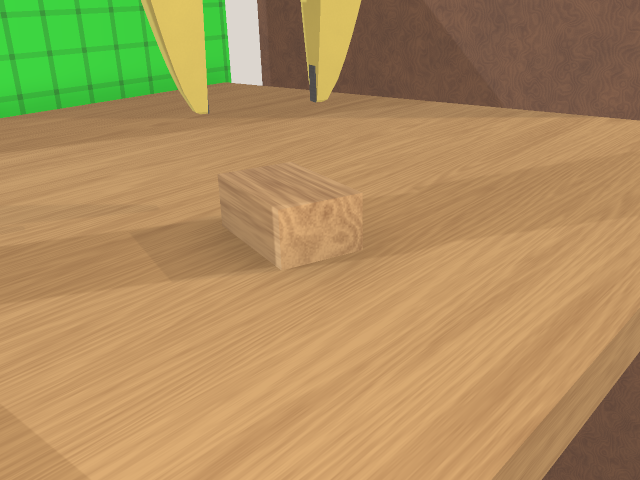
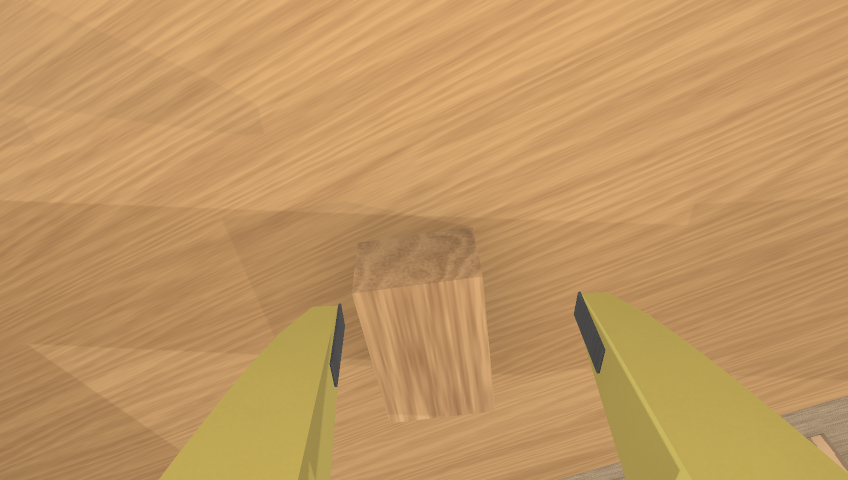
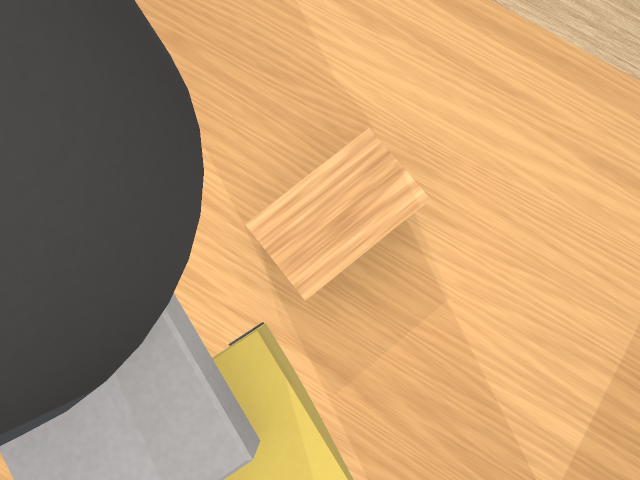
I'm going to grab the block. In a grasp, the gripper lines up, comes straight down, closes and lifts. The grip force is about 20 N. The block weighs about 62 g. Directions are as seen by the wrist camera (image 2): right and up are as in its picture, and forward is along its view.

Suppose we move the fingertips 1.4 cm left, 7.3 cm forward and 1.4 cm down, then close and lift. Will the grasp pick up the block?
Yes.
